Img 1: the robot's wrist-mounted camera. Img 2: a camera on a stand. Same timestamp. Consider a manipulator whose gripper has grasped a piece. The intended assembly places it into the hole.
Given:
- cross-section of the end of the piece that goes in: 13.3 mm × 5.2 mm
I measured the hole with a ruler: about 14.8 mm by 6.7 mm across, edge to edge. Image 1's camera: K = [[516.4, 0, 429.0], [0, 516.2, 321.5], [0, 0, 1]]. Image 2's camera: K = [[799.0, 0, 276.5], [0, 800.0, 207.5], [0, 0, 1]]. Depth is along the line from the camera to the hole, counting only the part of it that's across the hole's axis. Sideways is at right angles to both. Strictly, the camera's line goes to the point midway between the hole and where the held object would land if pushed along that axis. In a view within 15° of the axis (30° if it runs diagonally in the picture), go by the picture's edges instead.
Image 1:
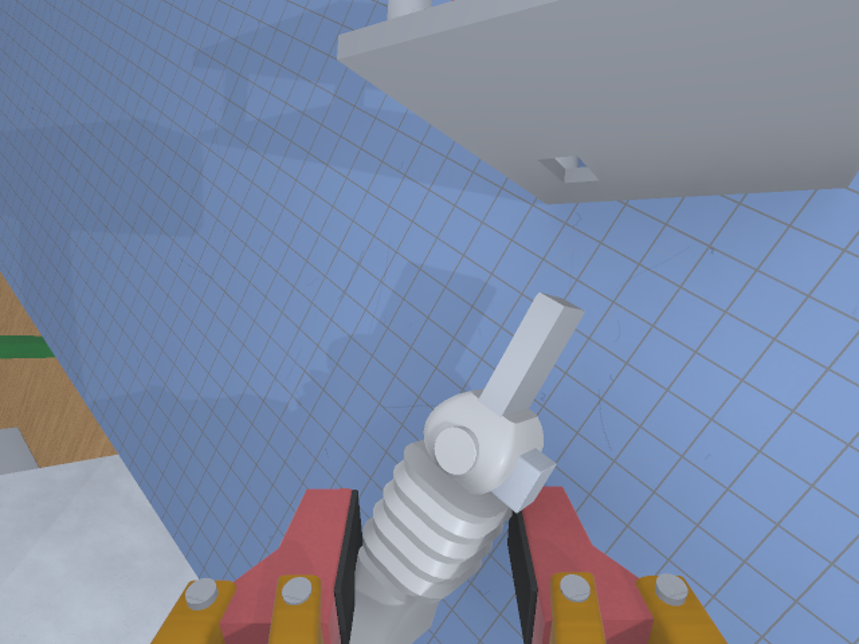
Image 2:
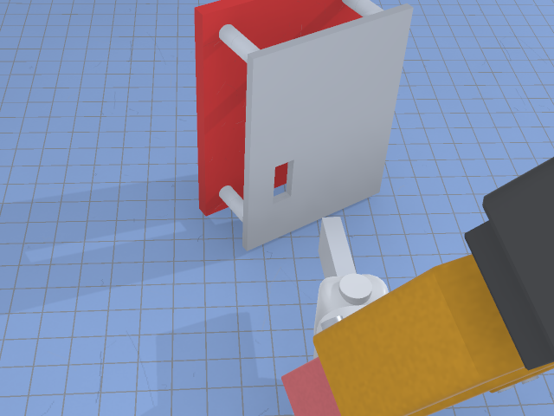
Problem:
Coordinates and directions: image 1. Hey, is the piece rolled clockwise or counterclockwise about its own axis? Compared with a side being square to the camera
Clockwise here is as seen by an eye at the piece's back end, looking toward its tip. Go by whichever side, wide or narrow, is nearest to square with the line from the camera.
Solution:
counterclockwise
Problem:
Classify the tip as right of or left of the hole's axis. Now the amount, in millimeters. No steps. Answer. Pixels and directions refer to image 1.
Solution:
right, 1 mm
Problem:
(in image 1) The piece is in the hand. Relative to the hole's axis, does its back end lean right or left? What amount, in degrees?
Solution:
left, 24.7 degrees
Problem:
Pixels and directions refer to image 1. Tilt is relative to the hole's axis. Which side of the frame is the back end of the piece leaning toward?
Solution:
Left
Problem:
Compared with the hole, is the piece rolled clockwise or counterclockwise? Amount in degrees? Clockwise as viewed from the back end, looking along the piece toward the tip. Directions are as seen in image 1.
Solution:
0.0 degrees
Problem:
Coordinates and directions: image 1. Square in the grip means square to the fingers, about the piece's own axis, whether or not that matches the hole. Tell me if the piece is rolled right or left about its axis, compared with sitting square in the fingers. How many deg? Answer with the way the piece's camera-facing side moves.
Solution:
left, 35.6 degrees
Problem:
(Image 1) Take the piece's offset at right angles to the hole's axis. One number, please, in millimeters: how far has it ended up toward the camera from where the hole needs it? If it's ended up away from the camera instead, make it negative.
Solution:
-2 mm
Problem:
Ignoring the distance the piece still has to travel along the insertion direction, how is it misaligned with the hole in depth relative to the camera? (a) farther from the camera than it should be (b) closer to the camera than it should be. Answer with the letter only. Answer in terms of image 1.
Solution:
a
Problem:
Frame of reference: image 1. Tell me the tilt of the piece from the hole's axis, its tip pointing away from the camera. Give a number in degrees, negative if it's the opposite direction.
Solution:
-8.1
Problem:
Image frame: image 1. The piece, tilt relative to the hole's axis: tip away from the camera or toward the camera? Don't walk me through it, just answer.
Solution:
toward
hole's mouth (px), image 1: (570, 170)
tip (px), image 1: (563, 301)
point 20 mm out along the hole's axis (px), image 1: (561, 283)
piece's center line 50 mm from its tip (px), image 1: (439, 518)
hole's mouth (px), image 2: (283, 182)
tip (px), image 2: (328, 233)
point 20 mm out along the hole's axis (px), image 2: (322, 222)
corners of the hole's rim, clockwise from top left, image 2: (275, 167), (293, 159), (290, 196), (272, 204)
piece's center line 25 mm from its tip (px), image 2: (346, 299)
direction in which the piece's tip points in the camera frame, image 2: [-0.14, -0.68, 0.72]
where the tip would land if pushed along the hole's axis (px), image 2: (283, 186)
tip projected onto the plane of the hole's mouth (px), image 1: (573, 173)
